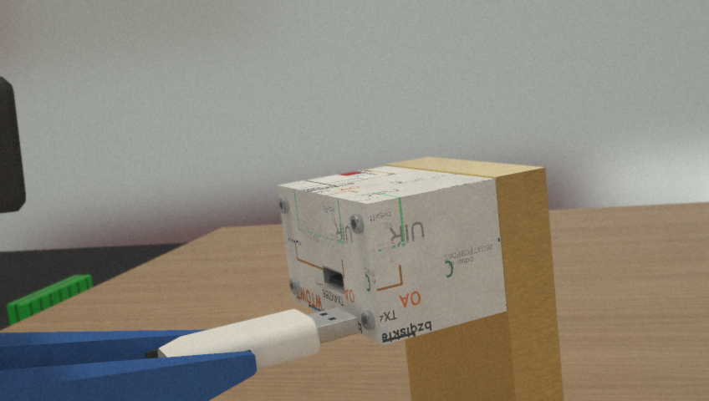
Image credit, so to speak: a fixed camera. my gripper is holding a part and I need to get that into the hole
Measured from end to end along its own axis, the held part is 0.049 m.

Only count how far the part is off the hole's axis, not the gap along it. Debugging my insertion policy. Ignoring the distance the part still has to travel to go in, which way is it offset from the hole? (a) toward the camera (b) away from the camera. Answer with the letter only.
a

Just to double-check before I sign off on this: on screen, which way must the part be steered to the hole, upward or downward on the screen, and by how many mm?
Upward, 11.4 mm
